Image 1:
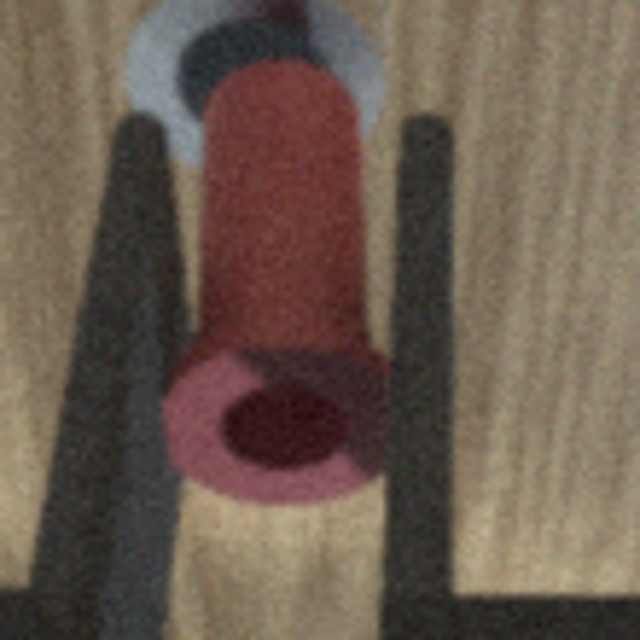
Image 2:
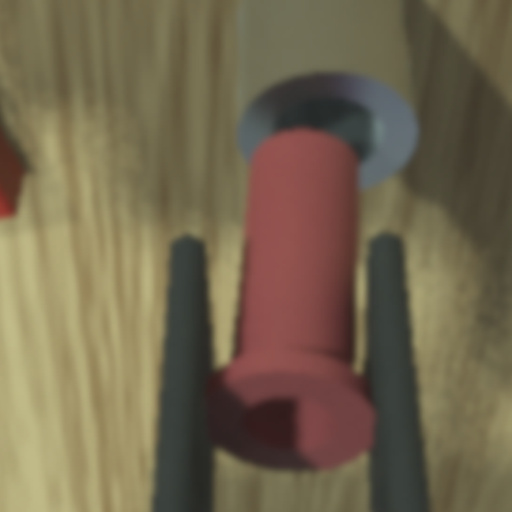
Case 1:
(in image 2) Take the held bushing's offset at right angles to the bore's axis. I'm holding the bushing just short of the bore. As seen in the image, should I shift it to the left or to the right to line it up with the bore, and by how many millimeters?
To the right, 2.3 mm
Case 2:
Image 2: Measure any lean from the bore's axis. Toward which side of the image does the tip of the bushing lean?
Right
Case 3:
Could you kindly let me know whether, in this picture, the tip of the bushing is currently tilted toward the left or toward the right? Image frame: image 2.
The tip is tilted toward the right.
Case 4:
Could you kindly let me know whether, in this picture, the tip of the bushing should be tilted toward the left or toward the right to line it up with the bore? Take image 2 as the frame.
The tip should be tilted toward the left.
